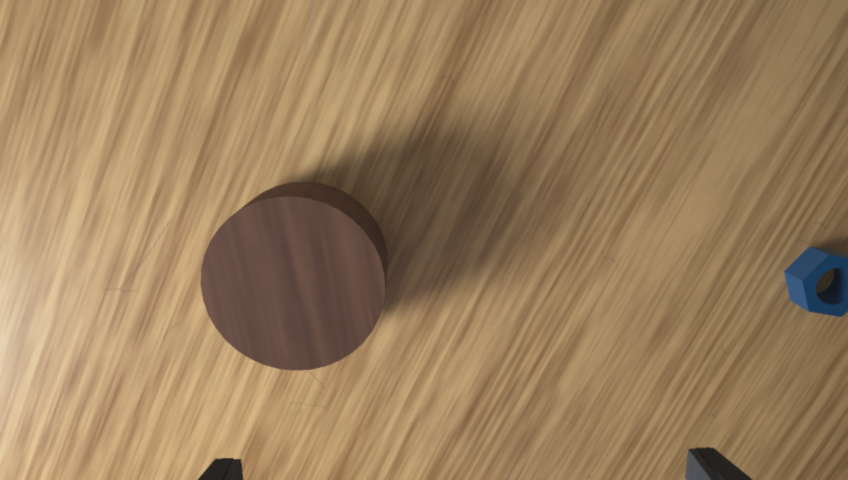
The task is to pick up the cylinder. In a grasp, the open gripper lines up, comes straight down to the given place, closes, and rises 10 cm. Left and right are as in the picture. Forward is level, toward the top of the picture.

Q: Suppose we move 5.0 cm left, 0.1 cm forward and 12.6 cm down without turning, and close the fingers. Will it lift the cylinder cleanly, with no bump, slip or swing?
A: Yes

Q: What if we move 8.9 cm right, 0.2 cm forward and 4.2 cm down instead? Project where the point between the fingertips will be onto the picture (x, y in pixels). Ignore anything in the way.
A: (779, 364)
